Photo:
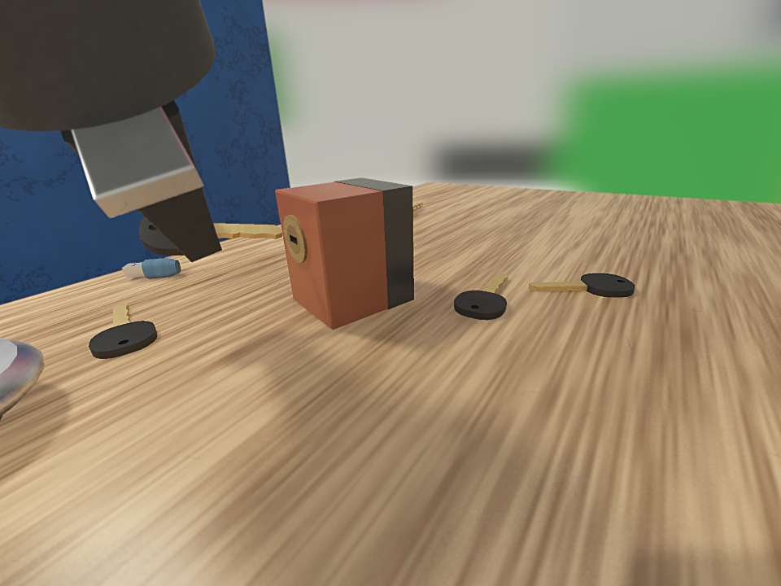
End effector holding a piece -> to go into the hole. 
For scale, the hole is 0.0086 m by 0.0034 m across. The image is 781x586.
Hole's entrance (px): [293, 239]
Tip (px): [282, 233]
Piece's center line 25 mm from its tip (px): [222, 231]
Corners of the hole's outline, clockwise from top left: [289, 234], [296, 237], [297, 244], [290, 241]
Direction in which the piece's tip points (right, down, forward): [0.93, -0.04, 0.36]
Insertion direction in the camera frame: [0.79, -0.28, 0.54]
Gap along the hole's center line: 5.1 mm
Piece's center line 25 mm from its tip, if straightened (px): [225, 244]
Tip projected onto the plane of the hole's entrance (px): [292, 231]
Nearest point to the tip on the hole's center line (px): [283, 241]
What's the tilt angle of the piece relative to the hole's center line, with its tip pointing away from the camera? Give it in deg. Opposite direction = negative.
-14
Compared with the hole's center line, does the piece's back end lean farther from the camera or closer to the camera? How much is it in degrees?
14 deg farther
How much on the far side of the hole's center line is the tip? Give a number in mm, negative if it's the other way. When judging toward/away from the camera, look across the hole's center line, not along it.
-1.4
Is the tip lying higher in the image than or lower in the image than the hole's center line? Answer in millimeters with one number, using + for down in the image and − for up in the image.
-3.9
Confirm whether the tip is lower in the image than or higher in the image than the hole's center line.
Higher
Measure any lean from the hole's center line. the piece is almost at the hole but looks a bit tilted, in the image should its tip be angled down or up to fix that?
its tip should be angled up.
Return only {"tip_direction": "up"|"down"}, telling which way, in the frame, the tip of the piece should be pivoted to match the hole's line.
{"tip_direction": "up"}
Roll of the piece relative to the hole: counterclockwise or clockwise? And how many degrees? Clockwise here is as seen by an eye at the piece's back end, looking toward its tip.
29 deg clockwise
